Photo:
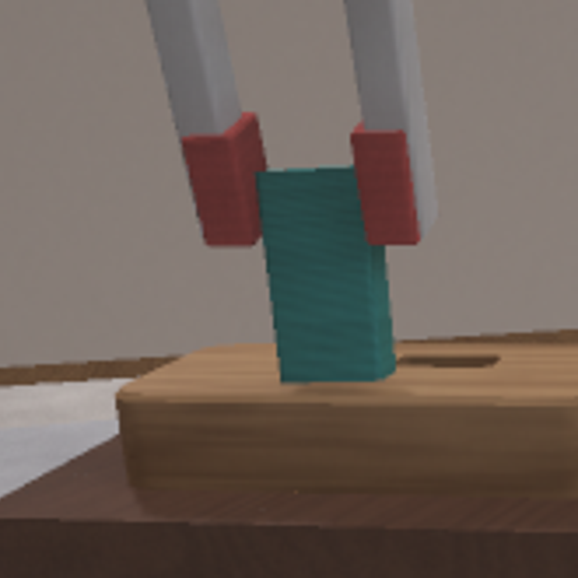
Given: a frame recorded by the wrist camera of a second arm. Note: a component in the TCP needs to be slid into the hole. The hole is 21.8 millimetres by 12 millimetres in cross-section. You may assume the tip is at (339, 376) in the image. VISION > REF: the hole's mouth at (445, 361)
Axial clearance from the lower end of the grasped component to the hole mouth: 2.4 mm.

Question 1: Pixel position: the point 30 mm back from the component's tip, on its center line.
(320, 212)
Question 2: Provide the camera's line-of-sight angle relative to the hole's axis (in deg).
79.0°
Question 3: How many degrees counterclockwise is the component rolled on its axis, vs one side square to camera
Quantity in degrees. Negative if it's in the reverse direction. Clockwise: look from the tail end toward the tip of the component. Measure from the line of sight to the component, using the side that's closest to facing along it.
-19.3
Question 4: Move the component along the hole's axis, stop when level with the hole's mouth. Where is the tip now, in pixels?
(340, 389)
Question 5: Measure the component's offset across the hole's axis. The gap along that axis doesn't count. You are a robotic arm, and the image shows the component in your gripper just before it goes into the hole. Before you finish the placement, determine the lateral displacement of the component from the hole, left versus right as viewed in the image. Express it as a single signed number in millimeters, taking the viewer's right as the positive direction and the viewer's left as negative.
-21.2 mm
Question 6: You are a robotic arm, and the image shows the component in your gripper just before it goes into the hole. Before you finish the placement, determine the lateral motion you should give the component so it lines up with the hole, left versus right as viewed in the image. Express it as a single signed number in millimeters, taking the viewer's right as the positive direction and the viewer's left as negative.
+21.2 mm
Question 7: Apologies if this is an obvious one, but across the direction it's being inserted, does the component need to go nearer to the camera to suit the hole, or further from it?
further
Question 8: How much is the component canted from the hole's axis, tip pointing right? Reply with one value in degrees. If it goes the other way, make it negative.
1.3
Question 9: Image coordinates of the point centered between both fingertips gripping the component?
(321, 231)
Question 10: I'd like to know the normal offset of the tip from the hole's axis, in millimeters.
30.9 mm
